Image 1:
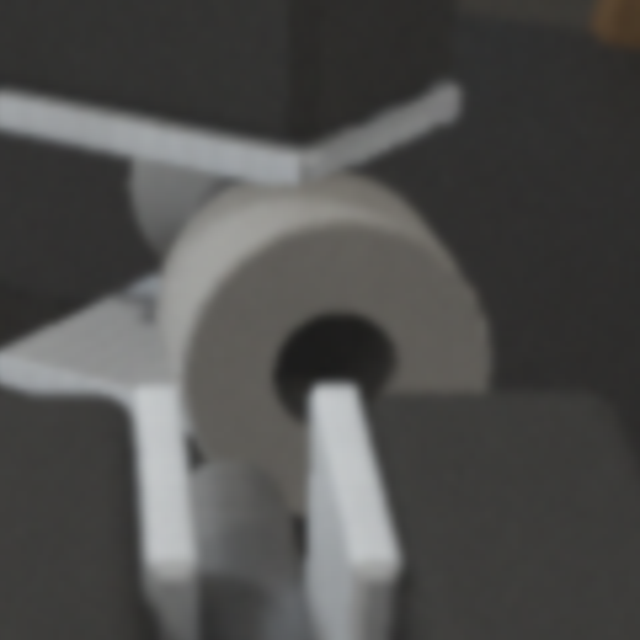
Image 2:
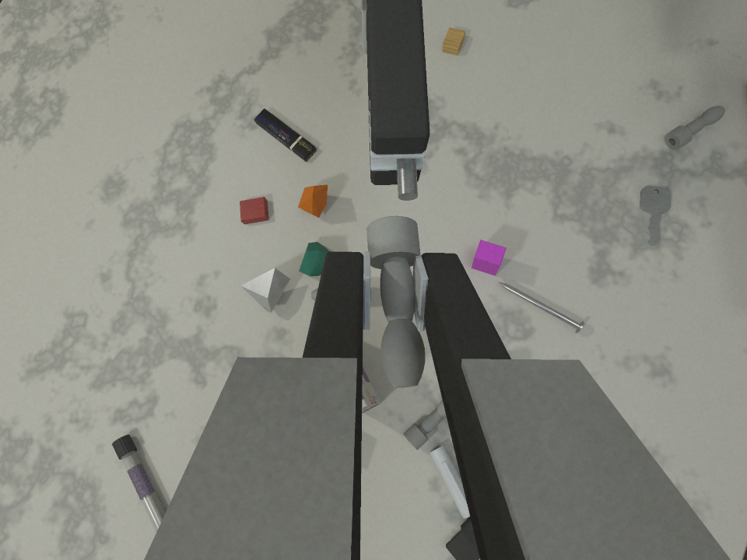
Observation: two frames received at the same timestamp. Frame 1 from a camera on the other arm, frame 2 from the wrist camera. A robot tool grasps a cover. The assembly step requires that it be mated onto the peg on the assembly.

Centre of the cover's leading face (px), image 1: (336, 373)
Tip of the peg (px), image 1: (228, 517)
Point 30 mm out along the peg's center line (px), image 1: (202, 320)
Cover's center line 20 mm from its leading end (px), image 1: (279, 267)
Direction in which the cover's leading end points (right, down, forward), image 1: [0.08, 0.34, -0.94]
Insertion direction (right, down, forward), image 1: [0.00, 0.38, -0.92]
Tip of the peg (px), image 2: (407, 196)
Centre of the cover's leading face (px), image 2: (391, 226)
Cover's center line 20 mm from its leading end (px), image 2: (397, 288)
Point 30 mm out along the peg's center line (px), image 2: (412, 294)
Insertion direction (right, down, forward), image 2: [-0.03, -0.97, 0.23]
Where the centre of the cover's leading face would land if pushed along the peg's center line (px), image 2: (391, 204)
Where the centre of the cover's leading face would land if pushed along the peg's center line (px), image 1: (348, 424)

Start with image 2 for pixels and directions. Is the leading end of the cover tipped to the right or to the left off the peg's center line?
Left

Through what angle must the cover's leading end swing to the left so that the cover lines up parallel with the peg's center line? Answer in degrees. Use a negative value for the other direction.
-3

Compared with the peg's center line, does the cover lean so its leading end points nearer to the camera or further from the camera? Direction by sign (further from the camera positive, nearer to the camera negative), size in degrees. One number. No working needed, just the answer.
4

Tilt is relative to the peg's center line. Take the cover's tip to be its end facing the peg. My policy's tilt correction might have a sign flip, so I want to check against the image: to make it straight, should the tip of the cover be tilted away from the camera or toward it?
The tip should be tilted toward the camera.

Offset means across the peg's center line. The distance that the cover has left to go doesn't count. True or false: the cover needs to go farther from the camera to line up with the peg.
False

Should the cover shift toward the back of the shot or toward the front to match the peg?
Toward the front

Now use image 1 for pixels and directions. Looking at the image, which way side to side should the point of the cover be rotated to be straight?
Left

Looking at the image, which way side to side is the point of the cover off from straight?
Right
